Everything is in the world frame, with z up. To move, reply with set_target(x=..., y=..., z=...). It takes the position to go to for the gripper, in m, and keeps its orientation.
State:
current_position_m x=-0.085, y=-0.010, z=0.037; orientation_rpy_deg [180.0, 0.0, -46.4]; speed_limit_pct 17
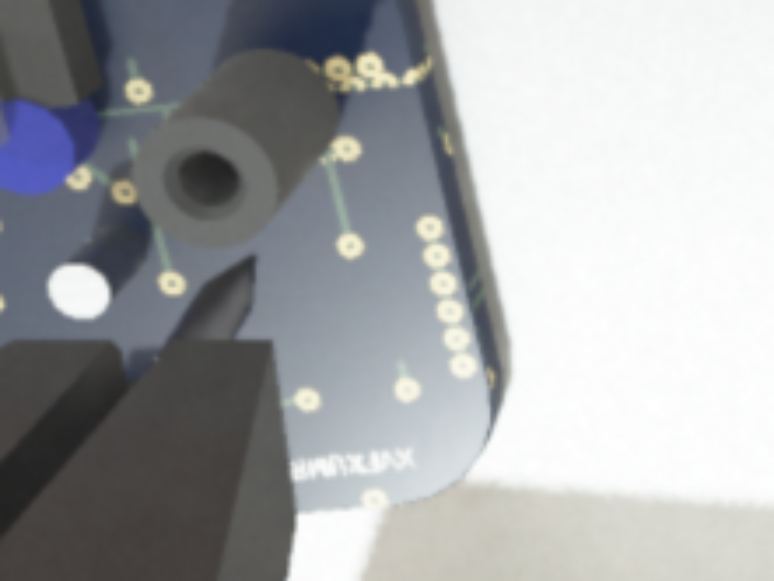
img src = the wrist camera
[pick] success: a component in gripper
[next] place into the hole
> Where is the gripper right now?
x=-0.085, y=-0.010, z=0.037

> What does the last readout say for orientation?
[180.0, 0.0, -46.4]

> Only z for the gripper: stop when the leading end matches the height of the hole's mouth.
set_target(x=-0.085, y=-0.010, z=0.034)
